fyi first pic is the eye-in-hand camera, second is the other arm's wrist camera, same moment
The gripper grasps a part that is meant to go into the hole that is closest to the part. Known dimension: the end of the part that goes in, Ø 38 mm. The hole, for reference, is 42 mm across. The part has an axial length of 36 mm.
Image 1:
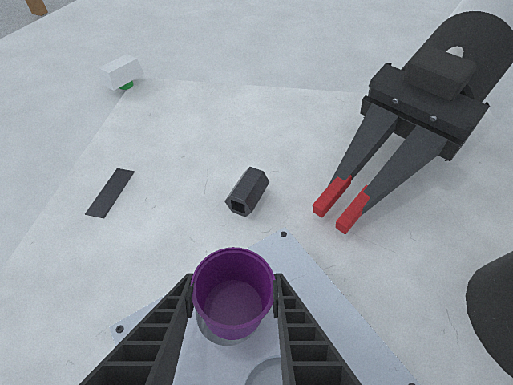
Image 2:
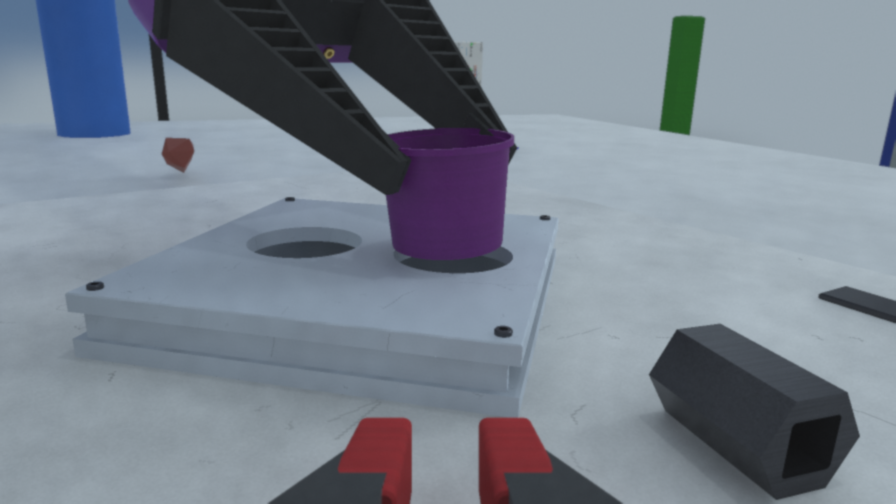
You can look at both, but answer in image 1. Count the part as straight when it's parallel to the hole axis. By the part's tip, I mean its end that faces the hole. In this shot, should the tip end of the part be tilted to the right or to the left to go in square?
It should be tilted to the right.
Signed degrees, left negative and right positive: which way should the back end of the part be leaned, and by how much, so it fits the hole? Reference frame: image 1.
-3.2°
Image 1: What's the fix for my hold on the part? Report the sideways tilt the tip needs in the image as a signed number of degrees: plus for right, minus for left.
3.2°
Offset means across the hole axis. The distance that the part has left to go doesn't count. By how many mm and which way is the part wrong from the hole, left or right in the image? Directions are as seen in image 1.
3.0 mm right
